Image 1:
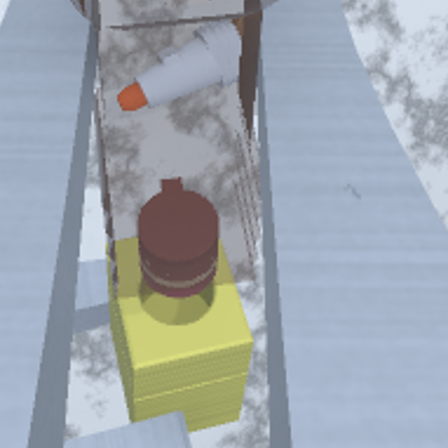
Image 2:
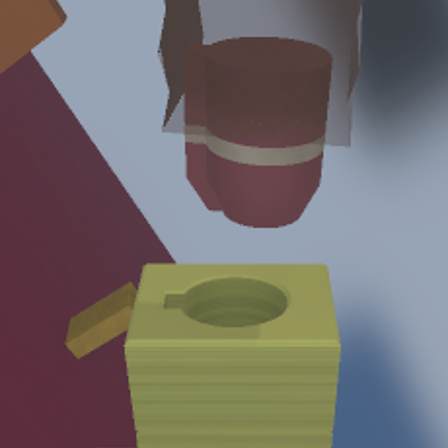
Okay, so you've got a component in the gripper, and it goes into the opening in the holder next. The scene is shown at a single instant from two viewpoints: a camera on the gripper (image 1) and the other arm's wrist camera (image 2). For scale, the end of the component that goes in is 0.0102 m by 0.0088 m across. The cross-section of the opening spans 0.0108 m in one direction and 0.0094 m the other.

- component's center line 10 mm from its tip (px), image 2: (268, 67)
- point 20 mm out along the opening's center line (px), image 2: (228, 25)
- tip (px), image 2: (261, 210)
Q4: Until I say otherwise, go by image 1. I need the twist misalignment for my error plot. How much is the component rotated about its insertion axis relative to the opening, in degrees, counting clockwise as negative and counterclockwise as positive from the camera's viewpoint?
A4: -6°
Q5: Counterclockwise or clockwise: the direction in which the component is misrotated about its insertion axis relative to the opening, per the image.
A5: clockwise
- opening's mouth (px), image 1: (176, 288)
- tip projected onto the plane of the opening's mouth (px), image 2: (261, 301)
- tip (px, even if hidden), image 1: (178, 272)
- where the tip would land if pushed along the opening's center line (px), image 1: (177, 306)
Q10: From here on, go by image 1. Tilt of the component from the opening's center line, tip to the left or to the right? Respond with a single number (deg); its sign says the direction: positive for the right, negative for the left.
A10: 2
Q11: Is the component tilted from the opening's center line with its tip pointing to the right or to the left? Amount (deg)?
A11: right, 2 deg
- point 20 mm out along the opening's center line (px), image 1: (181, 193)
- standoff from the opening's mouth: 7.8 mm
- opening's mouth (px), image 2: (234, 298)
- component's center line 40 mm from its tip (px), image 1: (174, 36)
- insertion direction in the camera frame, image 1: [-0.04, 0.70, 0.72]
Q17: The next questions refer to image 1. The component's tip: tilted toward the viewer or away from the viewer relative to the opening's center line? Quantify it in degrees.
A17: away, 3 deg
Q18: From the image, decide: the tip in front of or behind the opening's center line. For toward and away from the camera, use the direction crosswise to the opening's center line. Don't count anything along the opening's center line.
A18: in front
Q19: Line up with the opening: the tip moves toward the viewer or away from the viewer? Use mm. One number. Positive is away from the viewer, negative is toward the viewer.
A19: 2.4
